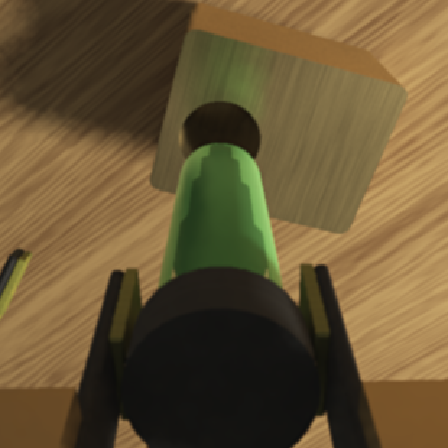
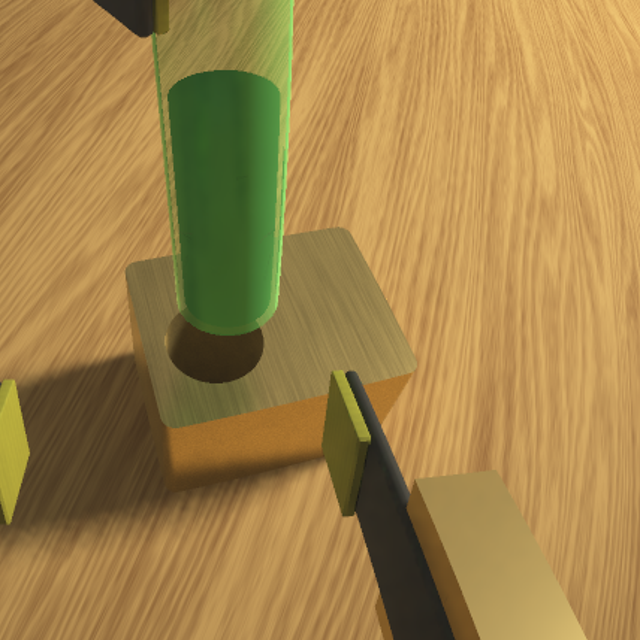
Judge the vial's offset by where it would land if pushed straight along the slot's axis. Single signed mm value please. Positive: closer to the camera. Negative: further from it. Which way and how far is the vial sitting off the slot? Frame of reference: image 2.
3.7
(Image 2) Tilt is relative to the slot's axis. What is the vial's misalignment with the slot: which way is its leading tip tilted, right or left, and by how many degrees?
Right, 4.2 degrees
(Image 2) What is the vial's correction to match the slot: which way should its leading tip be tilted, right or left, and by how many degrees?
Left, 4.2 degrees
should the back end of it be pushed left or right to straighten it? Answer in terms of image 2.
right
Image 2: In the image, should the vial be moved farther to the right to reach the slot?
No
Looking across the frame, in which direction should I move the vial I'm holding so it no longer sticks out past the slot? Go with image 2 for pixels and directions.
To the left.
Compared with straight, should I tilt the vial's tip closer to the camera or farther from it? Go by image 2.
Farther from the camera.
